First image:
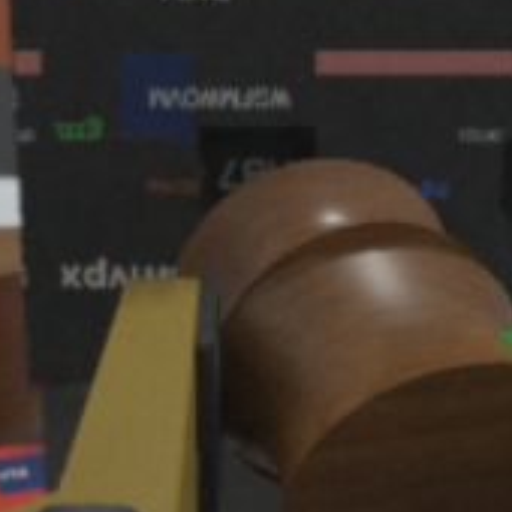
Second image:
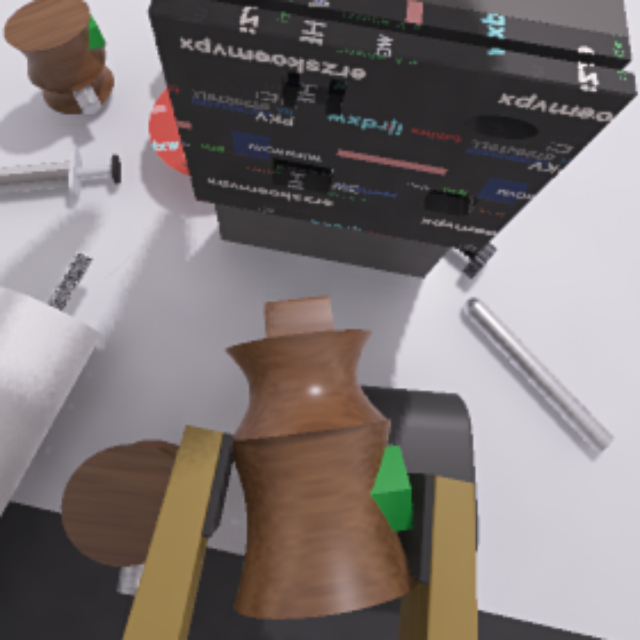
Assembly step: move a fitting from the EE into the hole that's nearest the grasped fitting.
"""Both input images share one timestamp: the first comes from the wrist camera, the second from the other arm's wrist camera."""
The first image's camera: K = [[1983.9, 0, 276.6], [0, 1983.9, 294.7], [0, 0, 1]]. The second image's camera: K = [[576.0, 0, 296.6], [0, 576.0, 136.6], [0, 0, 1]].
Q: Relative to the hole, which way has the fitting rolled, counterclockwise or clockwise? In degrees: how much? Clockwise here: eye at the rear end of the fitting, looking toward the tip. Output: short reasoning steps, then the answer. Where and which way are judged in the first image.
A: Across its tip, its midline runs from (232, 269) to (346, 256)
Matched to the hole, that would run from (232, 269) to (346, 256)
So it's rolled about 0°
Answer: 0°
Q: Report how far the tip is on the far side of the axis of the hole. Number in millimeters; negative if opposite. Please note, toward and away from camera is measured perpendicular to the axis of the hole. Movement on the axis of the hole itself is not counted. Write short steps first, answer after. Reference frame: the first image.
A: The first image: tip at (290, 262), hole at (258, 182)
The second image: tip at (295, 304), hole at (302, 176)
Let g be the gap along the axis, d the offset away from the first image's camera, and s the offset to the right in the first image
s ≈ 3.4 mm
In the first image it looks 7.9 mm out along the axis: 0.32 g + 0.95 d - 0.02 s = 7.9
In the second image it looks 24.9 mm out along the axis: 0.9 g + 0.44 d - 0.01 s = 24.9
Solving: g = 28.3 mm, d = -1.1 mm
Answer: -1.1
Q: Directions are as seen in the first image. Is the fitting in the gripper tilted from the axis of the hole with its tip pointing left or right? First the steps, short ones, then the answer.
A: Tip at (290, 262)
30 mm back along its center line: (392, 403)
If it were straight, that would be at (292, 387)
The difference has a component of 101.3 px right
At about 11.62 px/mm, that's 101.3 / 11.62 = 8.7 mm
Its rear end leans asin(8.7 / 30) = 17° that way, so its tip points left
Answer: Left
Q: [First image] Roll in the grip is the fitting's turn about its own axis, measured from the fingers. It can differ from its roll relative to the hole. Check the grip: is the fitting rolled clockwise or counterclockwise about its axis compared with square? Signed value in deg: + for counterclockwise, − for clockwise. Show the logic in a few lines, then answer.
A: Across its tip, its midline runs from (232, 269) to (346, 256)
Square in the fingers, that would run from (232, 270) to (346, 255)
So it's rolled about 1° clockwise
Answer: -1
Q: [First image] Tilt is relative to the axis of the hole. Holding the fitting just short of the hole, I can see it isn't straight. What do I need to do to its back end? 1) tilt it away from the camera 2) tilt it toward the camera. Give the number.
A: 2
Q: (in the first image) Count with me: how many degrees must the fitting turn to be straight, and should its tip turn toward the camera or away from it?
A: 4 degrees, away from the camera.
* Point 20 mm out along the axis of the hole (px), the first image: (256, 244)
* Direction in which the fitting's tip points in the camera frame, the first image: [-0.29, -0.42, 0.86]
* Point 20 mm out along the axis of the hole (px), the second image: (285, 262)
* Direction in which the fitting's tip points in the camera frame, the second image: [-0.11, -0.90, 0.43]
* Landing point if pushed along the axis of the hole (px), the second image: (317, 177)
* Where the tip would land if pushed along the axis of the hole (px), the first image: (288, 173)
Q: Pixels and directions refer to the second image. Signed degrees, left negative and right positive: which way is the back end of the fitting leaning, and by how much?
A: +17°
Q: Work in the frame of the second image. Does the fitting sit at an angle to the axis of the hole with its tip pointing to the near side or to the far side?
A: Near side
